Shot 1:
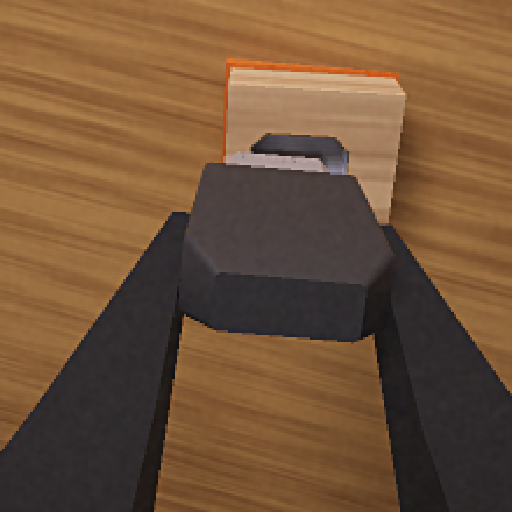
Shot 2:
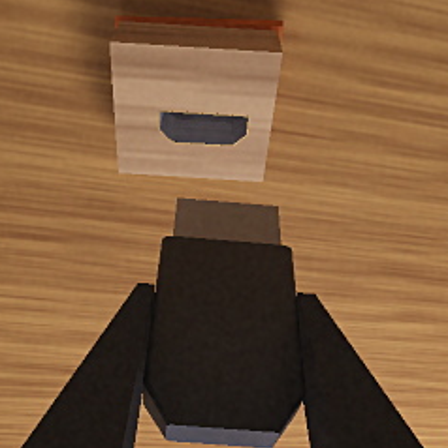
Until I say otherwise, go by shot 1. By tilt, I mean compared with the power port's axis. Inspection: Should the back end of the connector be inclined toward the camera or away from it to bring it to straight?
The back end should be inclined 7° away from the camera.

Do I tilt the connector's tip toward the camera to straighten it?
Yes.

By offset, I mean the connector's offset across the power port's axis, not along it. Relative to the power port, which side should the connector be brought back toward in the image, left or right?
Right

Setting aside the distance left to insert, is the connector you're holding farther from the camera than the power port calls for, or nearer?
Nearer

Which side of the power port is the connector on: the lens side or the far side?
the lens side

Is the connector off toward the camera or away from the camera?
toward the camera
